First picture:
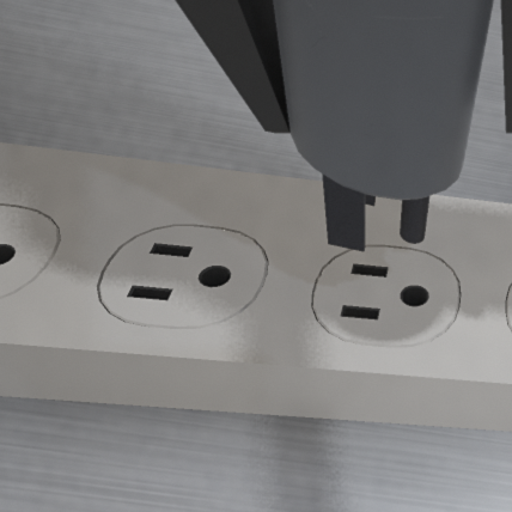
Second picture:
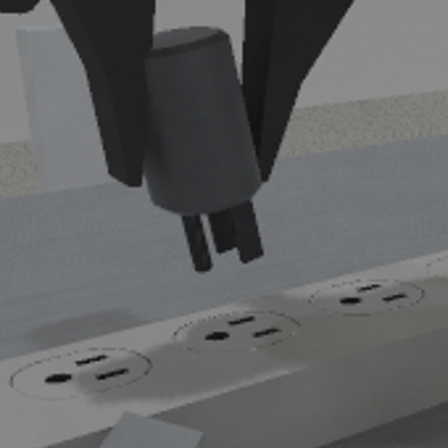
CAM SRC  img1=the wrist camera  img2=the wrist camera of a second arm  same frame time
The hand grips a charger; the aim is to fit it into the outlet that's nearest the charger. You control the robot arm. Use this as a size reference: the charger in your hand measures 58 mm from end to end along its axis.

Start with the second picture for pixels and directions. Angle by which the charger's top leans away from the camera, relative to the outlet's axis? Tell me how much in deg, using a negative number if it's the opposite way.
-5
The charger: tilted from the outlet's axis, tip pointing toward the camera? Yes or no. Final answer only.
no
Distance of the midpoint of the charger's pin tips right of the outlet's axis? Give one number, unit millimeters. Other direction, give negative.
-2
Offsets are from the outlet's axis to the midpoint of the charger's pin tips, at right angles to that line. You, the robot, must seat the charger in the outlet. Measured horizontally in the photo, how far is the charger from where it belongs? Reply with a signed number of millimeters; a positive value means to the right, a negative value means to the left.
-2 mm
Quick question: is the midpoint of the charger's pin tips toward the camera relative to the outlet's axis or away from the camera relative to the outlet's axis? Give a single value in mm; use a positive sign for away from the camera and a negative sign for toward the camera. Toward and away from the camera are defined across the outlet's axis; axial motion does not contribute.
1
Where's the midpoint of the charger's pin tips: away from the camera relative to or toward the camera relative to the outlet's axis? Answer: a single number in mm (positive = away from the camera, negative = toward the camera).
1
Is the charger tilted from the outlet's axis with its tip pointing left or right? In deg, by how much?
right, 8 degrees
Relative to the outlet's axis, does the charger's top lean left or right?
left
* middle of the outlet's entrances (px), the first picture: (388, 293)
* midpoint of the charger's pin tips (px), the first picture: (380, 229)
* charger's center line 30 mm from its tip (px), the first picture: (386, 58)
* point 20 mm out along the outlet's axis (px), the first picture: (375, 219)
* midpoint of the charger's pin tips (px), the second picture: (223, 261)
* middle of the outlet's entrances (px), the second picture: (236, 331)
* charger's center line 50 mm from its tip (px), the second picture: (177, 71)
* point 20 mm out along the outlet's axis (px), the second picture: (230, 258)
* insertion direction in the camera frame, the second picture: [0.04, 0.94, 0.33]
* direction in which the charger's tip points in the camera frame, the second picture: [0.15, 0.89, 0.42]
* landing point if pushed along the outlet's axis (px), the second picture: (230, 330)
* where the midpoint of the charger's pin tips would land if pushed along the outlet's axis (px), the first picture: (392, 298)
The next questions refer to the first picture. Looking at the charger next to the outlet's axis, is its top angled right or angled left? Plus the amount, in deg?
right, 9 degrees
